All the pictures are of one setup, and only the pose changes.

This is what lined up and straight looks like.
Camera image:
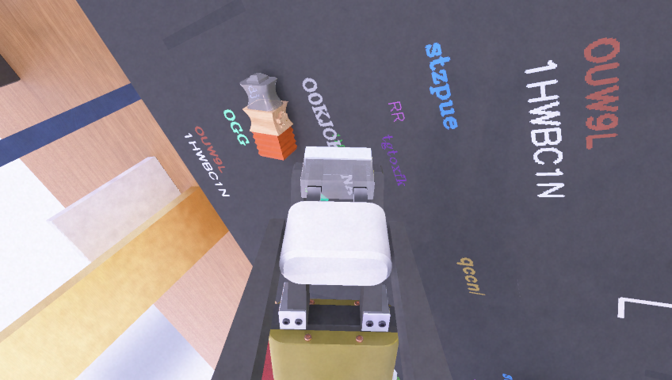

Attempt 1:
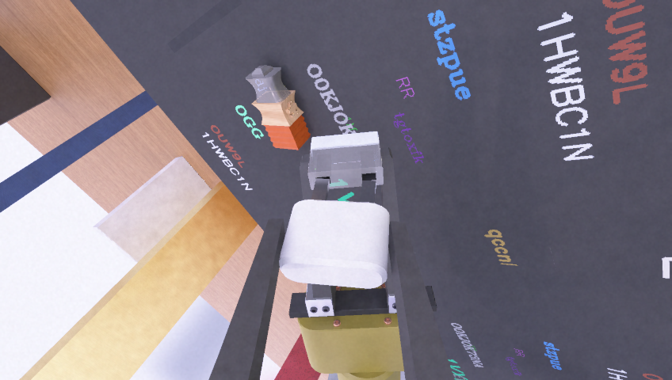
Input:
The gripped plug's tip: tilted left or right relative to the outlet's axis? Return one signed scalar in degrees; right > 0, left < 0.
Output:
7
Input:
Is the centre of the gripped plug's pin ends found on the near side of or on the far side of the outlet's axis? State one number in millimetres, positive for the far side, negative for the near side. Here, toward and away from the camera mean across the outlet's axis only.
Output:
0.0
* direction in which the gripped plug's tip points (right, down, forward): [0.14, -0.75, 0.65]
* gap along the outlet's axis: 2.2 mm

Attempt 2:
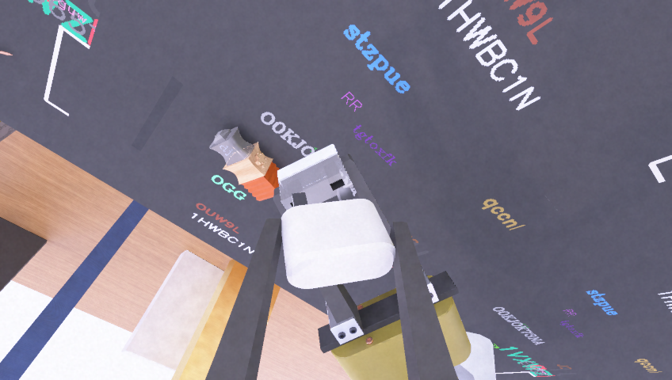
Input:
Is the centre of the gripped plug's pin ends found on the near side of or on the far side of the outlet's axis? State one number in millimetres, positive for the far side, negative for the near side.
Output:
-2.7
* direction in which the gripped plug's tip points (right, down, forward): [-0.21, -0.57, 0.79]
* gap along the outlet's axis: 3.9 mm

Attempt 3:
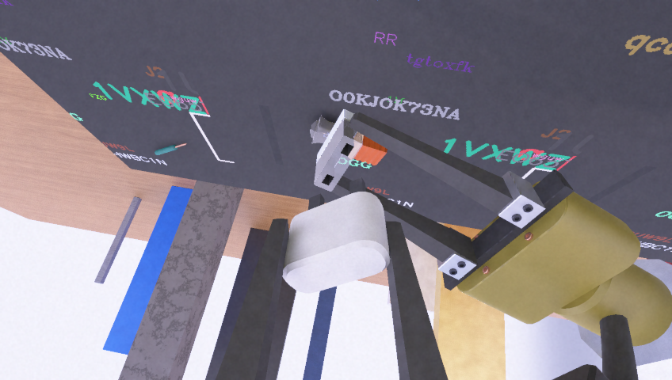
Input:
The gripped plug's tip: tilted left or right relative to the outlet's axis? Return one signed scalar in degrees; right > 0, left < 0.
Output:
0
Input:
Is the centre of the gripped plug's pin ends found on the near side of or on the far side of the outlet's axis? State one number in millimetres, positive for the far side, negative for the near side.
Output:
-0.1
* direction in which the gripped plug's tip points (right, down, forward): [0.02, -0.62, 0.78]
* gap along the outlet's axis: 21.4 mm

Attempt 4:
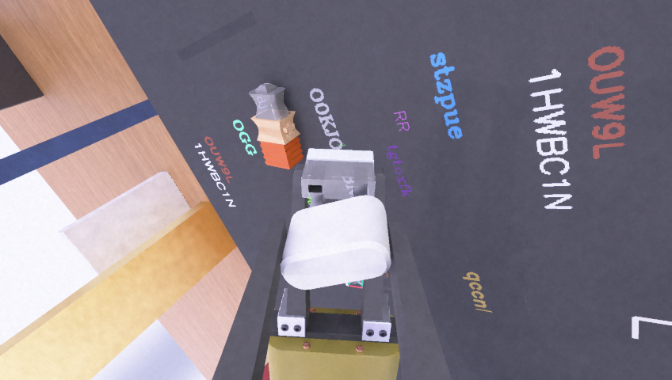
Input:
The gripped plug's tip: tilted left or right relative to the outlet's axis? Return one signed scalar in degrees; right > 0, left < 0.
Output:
0
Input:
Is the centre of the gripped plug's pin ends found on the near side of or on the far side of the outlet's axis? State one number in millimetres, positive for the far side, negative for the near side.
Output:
1.6
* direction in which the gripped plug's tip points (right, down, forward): [0.05, -0.57, 0.82]
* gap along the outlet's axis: 0.2 mm

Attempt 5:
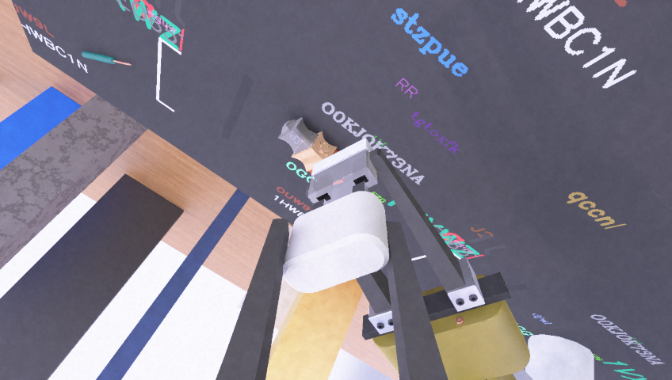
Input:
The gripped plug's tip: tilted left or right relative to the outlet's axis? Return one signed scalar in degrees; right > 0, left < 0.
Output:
1
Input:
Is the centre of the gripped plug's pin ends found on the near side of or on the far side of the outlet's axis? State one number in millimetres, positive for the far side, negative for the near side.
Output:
-2.1
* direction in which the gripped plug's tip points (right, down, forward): [0.06, -0.54, 0.84]
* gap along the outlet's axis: 7.3 mm
